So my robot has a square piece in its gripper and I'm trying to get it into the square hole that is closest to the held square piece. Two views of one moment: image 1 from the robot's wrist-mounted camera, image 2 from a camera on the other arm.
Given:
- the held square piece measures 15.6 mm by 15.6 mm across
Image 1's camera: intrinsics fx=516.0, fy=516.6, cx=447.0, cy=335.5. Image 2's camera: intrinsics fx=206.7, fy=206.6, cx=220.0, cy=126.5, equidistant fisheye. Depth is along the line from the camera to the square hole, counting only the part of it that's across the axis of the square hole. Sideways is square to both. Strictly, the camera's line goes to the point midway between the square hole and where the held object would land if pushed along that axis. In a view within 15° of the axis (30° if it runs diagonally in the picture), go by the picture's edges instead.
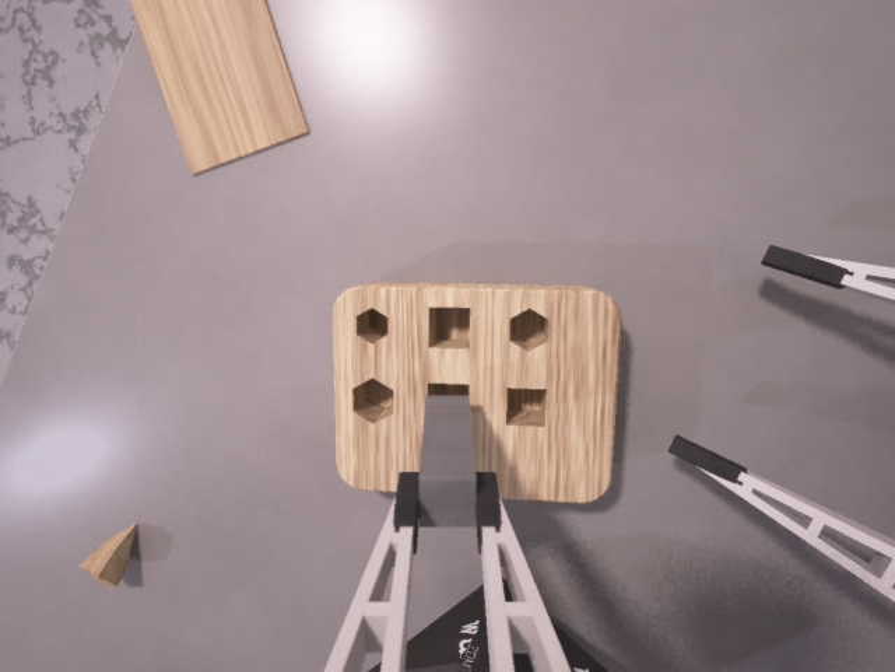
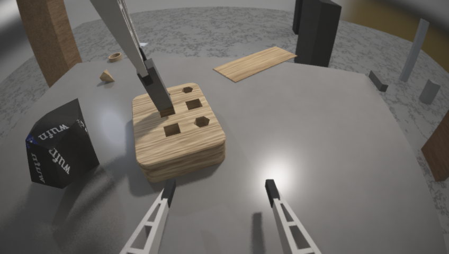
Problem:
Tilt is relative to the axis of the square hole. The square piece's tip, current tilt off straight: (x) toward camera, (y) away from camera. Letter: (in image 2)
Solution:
y
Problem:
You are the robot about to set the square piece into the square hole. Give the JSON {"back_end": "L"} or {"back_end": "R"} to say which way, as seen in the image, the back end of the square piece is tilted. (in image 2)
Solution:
{"back_end": "L"}
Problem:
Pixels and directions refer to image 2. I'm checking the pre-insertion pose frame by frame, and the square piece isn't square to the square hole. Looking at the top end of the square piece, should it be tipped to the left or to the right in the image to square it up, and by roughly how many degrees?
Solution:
To the right, about 11.3°
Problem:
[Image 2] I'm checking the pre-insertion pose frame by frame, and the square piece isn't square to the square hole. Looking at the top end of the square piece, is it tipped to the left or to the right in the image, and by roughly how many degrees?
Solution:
To the left, about 11.3°
